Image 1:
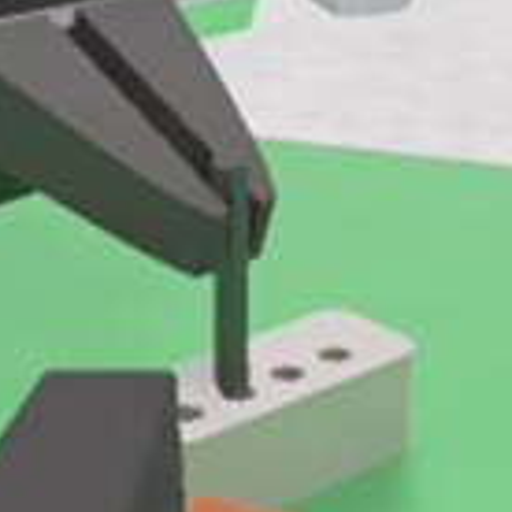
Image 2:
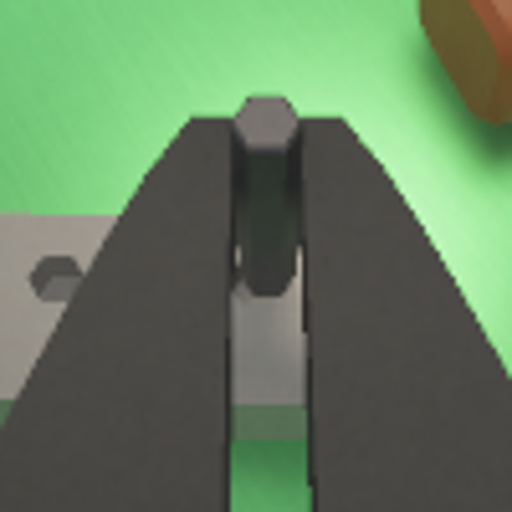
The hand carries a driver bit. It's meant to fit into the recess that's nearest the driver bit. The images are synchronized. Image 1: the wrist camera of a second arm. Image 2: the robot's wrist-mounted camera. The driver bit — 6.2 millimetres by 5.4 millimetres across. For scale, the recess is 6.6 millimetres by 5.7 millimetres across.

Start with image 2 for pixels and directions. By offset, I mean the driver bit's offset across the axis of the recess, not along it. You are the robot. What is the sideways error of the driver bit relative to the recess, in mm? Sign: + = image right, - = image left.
+1.3 mm
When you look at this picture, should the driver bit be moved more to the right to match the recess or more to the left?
left
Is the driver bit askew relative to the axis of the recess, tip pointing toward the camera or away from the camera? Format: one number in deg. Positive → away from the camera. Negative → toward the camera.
0
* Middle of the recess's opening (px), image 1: (237, 393)
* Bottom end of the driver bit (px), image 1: (231, 385)
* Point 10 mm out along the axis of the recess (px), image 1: (237, 338)
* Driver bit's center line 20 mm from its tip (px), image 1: (230, 274)
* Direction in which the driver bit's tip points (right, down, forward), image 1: [-0.04, 0.92, 0.39]
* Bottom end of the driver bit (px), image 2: (267, 275)
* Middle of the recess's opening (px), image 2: (256, 280)
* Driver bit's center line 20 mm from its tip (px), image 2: (267, 208)
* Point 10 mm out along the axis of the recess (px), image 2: (255, 250)
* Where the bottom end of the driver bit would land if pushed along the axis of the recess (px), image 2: (267, 280)
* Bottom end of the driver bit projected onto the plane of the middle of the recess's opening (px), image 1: (231, 395)
